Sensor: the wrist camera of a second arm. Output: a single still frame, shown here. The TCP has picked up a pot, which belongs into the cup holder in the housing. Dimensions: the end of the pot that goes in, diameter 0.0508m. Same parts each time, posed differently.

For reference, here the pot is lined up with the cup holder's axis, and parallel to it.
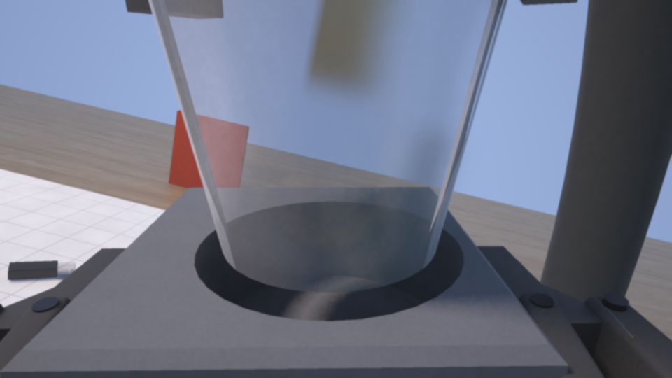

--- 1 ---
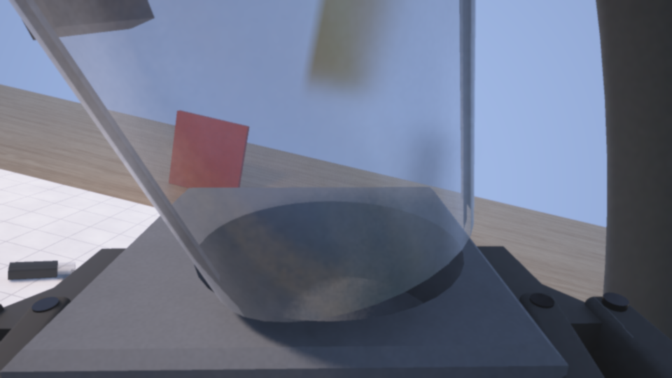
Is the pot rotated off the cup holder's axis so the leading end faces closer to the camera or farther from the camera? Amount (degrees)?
farther, 1°
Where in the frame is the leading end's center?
[340, 237]
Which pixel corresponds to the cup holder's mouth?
[329, 243]
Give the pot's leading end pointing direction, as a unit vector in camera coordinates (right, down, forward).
[0.28, 0.91, 0.31]

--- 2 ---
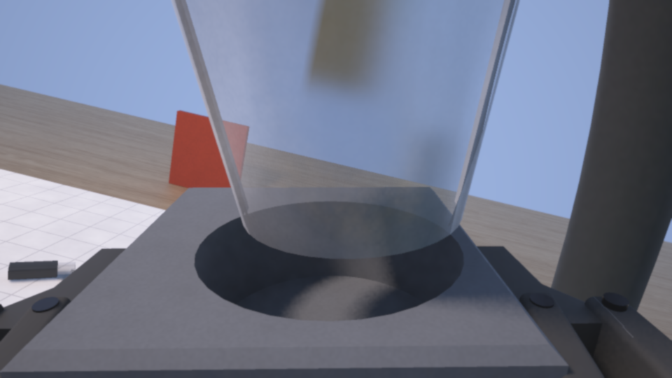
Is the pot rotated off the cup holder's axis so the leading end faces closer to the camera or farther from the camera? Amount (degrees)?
farther, 1°
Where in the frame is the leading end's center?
[351, 208]
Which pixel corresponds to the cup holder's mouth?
[329, 243]
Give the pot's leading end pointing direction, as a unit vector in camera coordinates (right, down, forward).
[0.04, 0.95, 0.32]

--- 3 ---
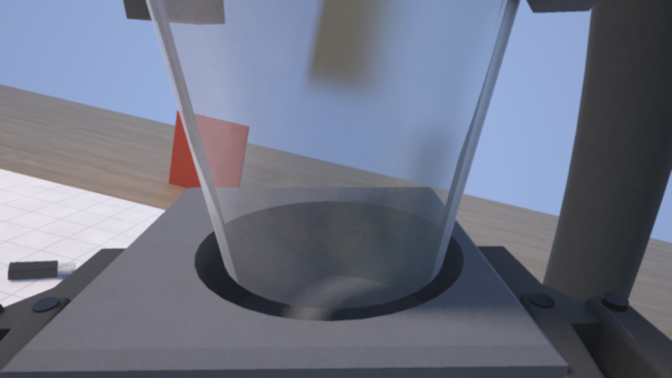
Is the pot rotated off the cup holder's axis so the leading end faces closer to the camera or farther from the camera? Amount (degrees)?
0°
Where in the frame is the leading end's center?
[333, 248]
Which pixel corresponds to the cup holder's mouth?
[329, 243]
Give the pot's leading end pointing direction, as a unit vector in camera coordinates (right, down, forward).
[0.00, 0.95, 0.30]
